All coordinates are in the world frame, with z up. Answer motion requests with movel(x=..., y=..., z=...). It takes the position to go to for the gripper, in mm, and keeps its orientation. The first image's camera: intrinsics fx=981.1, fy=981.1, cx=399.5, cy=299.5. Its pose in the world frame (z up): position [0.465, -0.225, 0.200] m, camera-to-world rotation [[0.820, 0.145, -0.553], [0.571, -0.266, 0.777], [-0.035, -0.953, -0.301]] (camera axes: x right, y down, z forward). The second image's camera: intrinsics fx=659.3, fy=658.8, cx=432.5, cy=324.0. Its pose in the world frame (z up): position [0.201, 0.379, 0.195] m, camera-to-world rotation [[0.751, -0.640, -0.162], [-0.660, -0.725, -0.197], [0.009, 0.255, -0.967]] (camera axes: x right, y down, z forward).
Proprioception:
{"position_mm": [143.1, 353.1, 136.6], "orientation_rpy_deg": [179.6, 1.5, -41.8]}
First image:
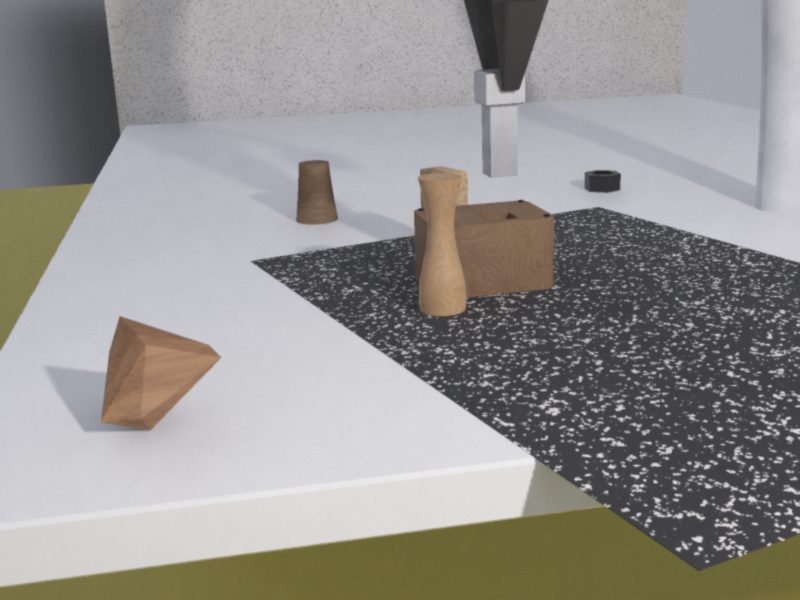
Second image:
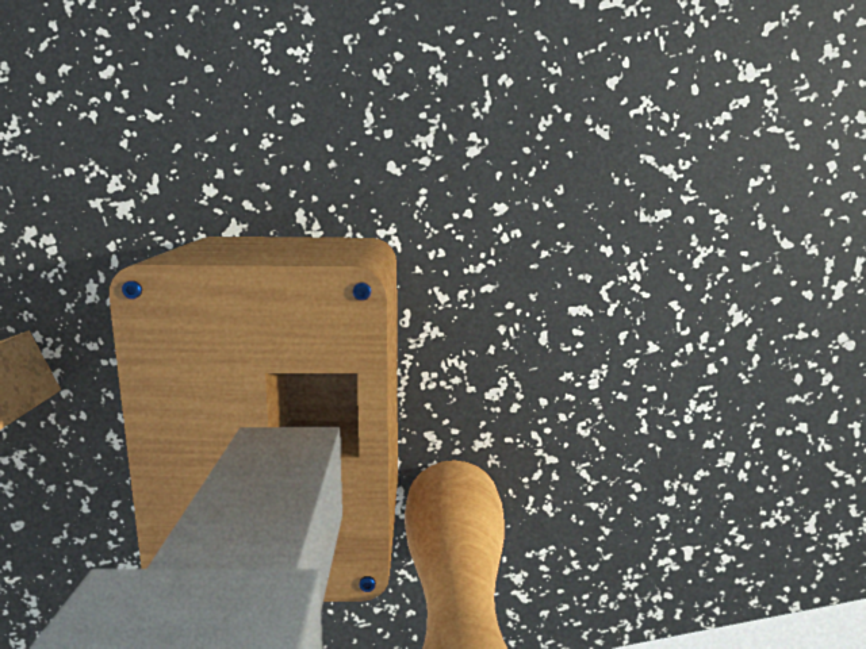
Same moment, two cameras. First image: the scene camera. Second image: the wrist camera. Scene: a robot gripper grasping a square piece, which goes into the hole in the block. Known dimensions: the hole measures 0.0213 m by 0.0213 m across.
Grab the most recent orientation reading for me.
[179.6, 1.5, -41.8]
